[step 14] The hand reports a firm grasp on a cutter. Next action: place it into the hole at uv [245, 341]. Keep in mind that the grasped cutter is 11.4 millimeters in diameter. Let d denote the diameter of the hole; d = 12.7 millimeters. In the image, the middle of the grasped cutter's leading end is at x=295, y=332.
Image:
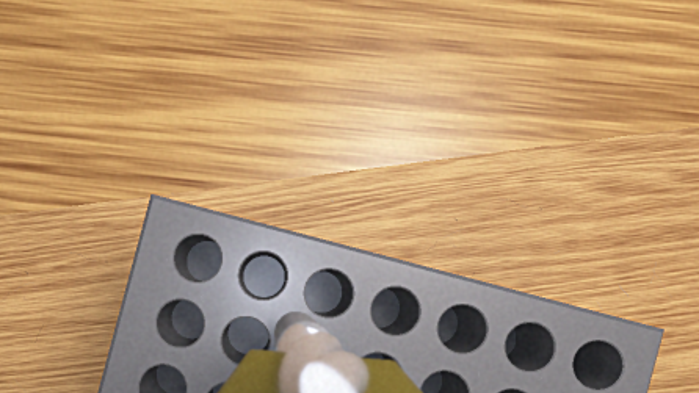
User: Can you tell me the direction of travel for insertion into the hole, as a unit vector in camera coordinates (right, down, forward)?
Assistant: [0.04, 0.01, 1.00]
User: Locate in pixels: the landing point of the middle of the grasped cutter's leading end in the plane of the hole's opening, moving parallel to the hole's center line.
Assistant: x=295, y=332
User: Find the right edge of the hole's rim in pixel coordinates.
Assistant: x=269, y=341
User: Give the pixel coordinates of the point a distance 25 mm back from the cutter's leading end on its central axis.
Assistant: x=300, y=341
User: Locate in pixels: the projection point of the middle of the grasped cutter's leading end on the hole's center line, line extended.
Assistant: x=245, y=341
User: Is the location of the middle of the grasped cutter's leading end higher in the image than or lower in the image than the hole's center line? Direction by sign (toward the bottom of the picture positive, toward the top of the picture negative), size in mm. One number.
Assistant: -2.4
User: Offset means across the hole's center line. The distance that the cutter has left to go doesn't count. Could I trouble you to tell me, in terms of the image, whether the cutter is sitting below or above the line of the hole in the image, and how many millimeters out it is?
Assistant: Above, 2.4 mm
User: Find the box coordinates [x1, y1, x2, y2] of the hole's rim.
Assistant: [221, 317, 269, 364]
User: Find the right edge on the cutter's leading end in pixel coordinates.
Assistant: x=313, y=332
